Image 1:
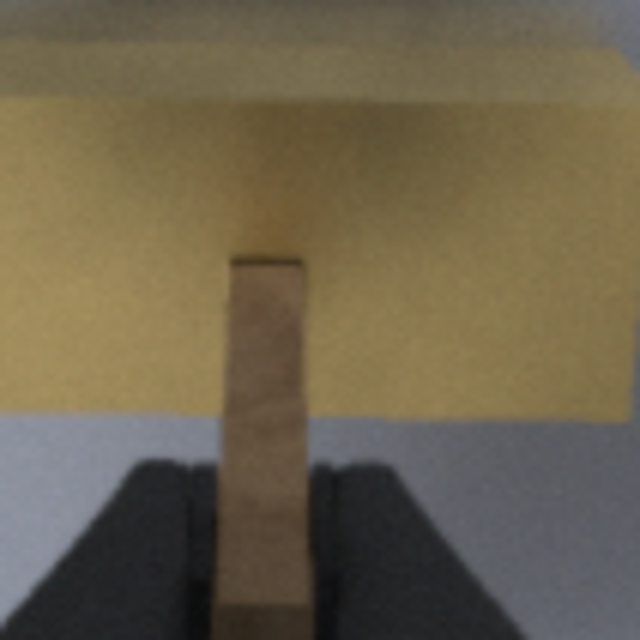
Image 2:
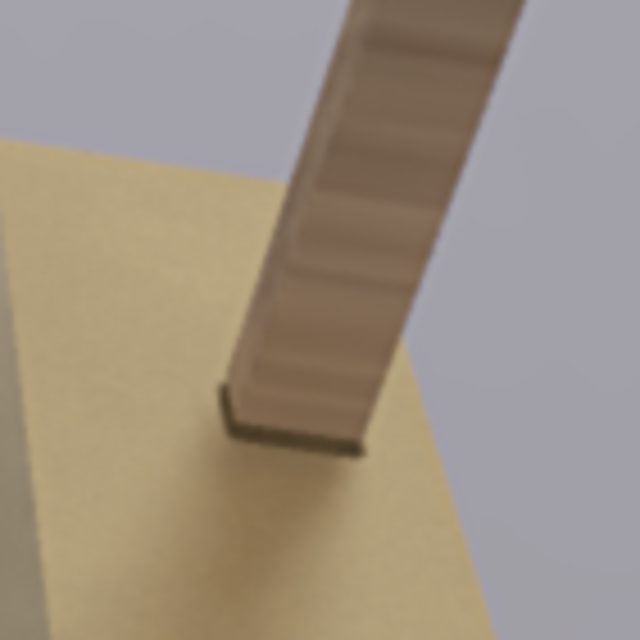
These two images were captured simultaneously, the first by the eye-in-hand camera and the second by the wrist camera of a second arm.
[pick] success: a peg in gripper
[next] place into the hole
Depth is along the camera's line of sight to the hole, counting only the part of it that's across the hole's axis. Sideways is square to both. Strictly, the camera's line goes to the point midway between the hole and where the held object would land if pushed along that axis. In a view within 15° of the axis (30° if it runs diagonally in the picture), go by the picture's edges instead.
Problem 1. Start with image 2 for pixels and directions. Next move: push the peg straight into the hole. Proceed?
Yes. It's lined up and straight, so push it straight in.
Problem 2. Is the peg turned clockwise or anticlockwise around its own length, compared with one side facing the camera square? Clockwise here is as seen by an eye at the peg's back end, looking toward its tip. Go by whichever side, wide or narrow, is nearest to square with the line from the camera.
anticlockwise
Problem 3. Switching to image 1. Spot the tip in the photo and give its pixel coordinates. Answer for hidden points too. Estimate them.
x=265, y=313
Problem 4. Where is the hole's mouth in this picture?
x=264, y=309
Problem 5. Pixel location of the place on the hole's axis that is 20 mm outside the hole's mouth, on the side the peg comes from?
x=263, y=392
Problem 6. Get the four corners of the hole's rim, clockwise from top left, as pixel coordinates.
x=228, y=258, x=302, y=260, x=300, y=358, x=227, y=357
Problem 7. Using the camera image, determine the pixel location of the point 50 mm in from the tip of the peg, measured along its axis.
x=262, y=565
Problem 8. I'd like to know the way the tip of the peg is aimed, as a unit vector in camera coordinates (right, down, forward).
[0.00, -0.35, 0.94]
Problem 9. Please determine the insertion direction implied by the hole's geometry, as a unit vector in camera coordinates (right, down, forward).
[0.01, -0.35, 0.94]
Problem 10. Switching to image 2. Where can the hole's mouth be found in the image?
x=290, y=419
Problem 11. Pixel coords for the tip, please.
x=294, y=405
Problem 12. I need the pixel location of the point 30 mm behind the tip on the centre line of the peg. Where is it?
x=410, y=74
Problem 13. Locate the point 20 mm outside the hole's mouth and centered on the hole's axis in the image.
x=365, y=206
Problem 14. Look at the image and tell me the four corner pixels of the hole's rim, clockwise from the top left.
x=218, y=382, x=348, y=402, x=363, y=457, x=230, y=437
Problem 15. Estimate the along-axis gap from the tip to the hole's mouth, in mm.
1.3 mm
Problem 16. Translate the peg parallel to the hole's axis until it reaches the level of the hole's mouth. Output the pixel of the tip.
x=289, y=418
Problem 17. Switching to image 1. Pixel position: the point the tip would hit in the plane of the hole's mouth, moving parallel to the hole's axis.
x=265, y=308
